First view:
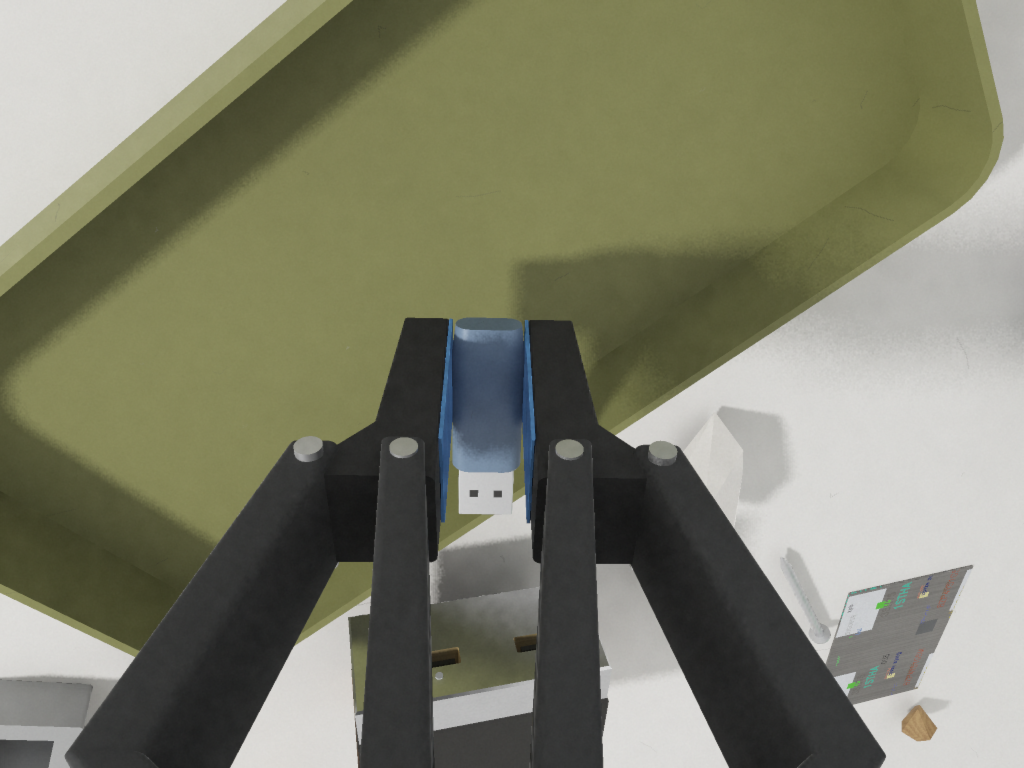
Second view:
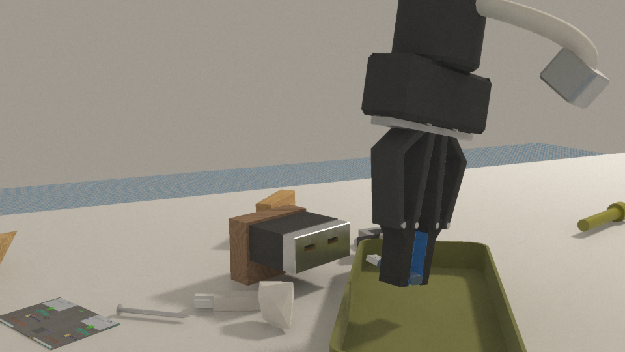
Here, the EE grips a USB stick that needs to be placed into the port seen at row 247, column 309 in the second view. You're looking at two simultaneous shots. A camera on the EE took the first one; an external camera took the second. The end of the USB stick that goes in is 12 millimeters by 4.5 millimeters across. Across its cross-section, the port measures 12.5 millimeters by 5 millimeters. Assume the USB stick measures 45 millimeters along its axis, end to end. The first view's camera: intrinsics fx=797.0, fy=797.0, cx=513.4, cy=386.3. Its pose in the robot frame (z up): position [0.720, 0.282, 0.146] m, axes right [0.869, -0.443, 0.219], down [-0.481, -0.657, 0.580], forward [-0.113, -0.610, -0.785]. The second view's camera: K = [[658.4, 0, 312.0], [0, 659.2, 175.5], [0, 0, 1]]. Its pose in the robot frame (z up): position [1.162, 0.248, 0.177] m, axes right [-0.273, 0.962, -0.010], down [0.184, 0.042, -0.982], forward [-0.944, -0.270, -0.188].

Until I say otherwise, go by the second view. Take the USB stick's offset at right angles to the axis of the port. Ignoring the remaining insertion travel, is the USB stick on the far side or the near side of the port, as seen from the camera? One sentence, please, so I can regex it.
It is on the far side.
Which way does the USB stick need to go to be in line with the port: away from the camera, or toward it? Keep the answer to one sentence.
It needs to go toward the camera.
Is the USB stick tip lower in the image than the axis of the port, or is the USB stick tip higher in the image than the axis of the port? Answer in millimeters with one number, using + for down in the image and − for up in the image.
-5.6
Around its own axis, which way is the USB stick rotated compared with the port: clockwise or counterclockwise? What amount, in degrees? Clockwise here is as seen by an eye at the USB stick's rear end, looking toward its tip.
Clockwise, 12°
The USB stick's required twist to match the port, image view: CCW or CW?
CCW
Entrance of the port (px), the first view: (538, 641)
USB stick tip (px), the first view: (485, 509)
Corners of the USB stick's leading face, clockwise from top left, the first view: (459, 503), (511, 503), (512, 515), (458, 514)
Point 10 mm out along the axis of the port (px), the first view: (539, 617)
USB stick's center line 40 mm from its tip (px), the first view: (488, 347)
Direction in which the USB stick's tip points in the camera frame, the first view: [-0.03, 0.89, 0.45]
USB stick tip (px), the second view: (371, 257)
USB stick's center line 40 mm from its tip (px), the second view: (411, 277)
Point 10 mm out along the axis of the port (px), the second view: (318, 250)
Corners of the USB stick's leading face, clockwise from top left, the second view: (367, 254), (376, 254), (375, 259), (365, 260)
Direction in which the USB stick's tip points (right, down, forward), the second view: [-0.68, -0.29, 0.68]
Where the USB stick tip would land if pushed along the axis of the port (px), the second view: (322, 244)
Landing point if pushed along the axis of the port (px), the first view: (483, 649)
